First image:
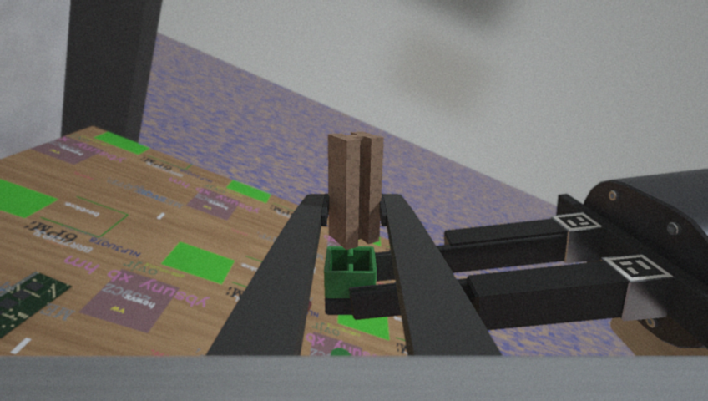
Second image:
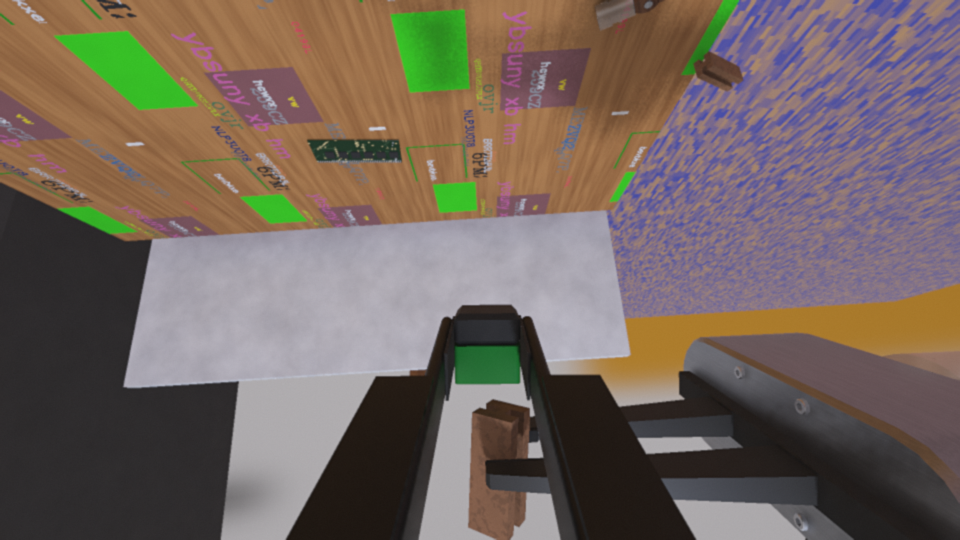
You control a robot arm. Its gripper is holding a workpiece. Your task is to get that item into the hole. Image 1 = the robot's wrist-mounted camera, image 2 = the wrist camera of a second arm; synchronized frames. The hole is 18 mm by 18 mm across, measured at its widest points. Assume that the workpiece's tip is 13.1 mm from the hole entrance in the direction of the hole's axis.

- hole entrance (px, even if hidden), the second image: [487, 373]
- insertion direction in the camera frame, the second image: [-0.01, -1.00, -0.08]
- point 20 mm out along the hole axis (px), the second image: [488, 426]

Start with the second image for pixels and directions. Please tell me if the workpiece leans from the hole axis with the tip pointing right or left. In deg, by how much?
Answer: 3° right

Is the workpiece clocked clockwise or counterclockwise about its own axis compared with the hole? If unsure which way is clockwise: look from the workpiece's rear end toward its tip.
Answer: counterclockwise

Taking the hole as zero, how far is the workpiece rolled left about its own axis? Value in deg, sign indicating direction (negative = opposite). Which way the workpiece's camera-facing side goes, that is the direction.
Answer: +29
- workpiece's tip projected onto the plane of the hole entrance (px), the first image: [353, 264]
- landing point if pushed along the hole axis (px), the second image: [501, 374]
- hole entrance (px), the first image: [350, 258]
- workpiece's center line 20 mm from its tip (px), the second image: [499, 463]

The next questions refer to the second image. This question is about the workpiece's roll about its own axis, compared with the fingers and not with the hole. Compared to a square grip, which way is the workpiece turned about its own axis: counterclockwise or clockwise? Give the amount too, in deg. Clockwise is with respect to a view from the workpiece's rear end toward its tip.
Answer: 29° counterclockwise
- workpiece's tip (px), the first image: [353, 238]
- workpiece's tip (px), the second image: [501, 410]

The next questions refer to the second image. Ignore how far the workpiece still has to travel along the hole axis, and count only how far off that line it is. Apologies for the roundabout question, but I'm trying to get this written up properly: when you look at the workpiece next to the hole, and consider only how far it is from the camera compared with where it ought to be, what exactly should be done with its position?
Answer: Move it farther from the camera

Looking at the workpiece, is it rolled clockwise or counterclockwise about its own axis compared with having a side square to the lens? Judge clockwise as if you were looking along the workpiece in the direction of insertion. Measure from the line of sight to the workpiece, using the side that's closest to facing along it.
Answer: counterclockwise
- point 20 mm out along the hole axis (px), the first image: [350, 218]
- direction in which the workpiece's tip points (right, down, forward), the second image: [0.03, -1.00, -0.07]

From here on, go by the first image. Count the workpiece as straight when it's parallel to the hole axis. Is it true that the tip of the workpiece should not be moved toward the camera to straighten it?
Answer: Yes

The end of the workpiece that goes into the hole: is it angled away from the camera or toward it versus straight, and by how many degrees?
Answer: Toward the camera, 3°
